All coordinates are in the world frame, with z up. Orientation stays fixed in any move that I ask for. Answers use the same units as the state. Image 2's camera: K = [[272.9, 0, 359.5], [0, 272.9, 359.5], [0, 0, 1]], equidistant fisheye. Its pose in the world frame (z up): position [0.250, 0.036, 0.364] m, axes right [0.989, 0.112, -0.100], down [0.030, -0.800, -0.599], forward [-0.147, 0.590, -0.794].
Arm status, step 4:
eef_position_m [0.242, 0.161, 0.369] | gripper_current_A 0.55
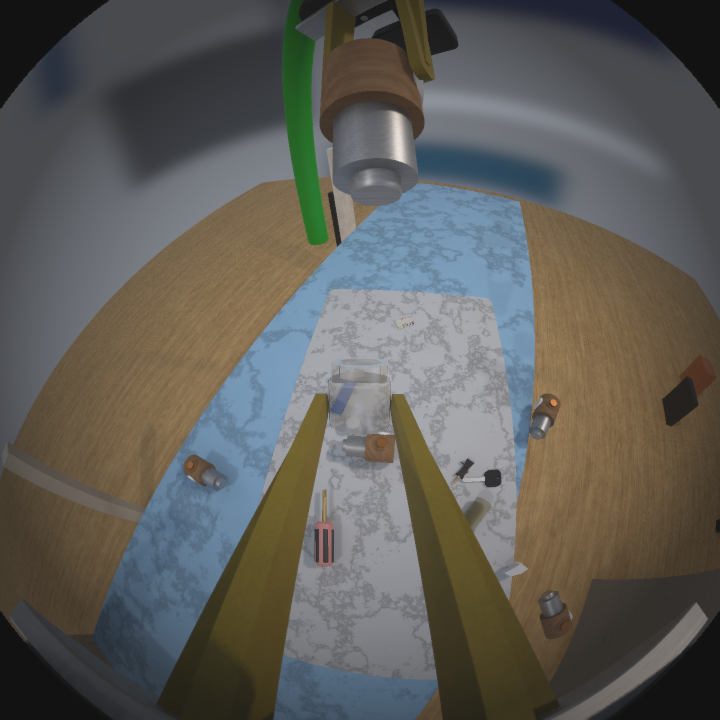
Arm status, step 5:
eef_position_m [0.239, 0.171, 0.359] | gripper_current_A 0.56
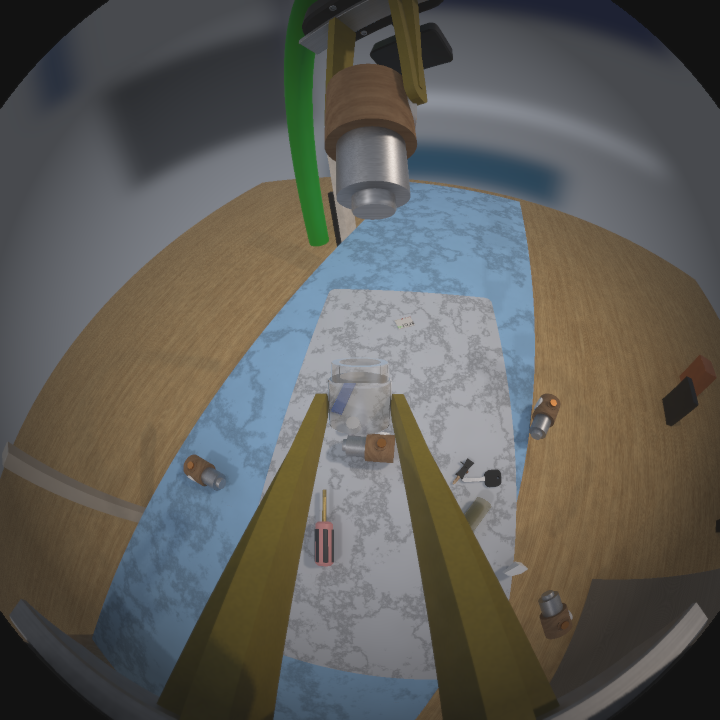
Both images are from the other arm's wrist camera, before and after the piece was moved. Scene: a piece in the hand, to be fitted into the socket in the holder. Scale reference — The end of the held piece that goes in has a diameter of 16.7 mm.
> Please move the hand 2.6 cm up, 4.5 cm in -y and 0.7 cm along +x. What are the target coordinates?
[0.246, 0.126, 0.385]

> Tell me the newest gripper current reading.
0.56 A
